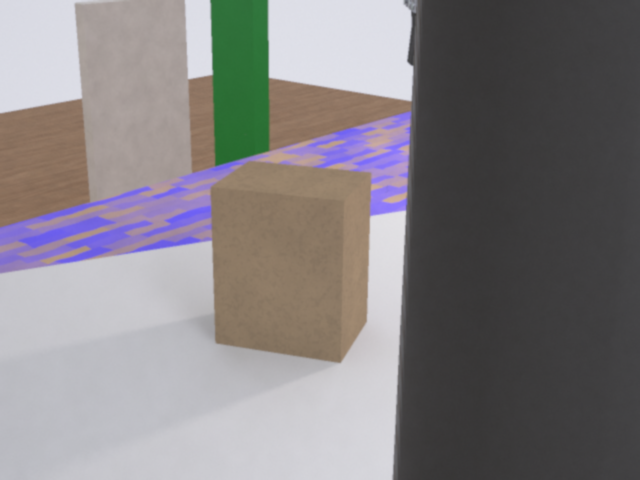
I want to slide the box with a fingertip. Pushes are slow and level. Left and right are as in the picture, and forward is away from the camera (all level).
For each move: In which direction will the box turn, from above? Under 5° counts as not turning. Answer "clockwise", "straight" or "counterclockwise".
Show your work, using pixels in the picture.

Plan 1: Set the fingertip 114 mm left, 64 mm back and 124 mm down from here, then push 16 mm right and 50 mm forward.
Center of mass: (293, 258)
Path: (200, 323) to (239, 285)
Looking along the push, its line passes 27 mm left of the center of mass.
Pushing on the left turns it clockwise.
Answer: clockwise
